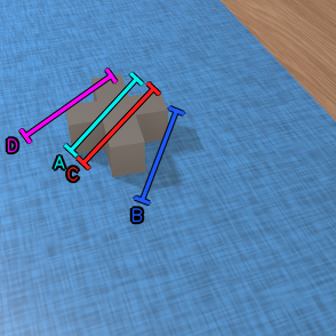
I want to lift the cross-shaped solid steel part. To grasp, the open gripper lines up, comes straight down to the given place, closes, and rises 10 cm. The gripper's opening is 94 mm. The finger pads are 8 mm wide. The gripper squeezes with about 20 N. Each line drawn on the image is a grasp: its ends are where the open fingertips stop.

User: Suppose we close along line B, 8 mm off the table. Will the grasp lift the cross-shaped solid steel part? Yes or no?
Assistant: No
